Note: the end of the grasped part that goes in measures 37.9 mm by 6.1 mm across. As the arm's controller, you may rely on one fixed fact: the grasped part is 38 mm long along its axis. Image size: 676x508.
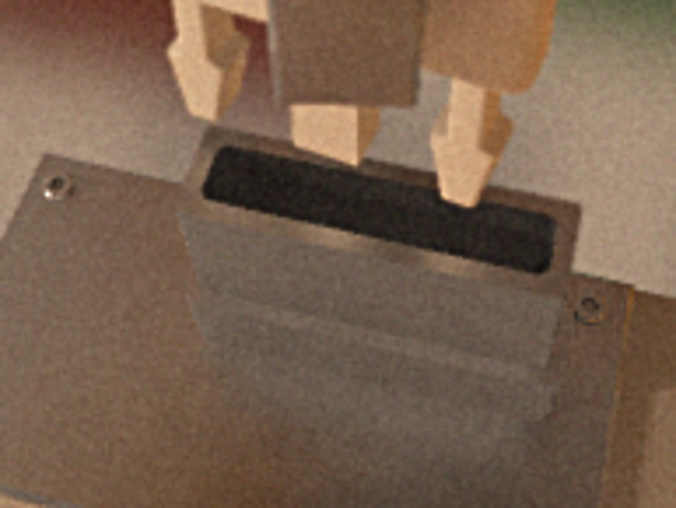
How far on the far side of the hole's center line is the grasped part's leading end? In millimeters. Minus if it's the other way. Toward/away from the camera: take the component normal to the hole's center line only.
6
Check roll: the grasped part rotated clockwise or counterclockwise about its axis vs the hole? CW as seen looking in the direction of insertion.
clockwise
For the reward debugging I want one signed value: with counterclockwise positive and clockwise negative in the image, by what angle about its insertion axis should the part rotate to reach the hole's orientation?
8.2°
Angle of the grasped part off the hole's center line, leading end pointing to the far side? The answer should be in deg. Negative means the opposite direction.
-8.5
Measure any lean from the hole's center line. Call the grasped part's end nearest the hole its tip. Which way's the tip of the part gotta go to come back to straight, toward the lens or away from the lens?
Away
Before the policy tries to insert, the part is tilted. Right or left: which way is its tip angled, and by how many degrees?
Left, 2.4 degrees
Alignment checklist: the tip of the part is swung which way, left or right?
left
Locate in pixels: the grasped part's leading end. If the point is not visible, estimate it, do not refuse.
(336, 139)
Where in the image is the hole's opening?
(377, 207)
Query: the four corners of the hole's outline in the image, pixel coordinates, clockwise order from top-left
(219, 143), (560, 216), (548, 277), (197, 198)
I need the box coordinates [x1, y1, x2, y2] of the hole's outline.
[197, 143, 560, 277]
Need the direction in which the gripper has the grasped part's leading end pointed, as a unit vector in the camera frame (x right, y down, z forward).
[-0.01, 0.69, 0.72]
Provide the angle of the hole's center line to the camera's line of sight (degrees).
29.7°
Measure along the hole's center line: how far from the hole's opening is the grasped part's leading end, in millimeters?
4 mm
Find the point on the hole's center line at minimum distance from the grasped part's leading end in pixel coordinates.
(376, 187)
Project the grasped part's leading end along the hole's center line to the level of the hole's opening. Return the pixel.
(338, 160)
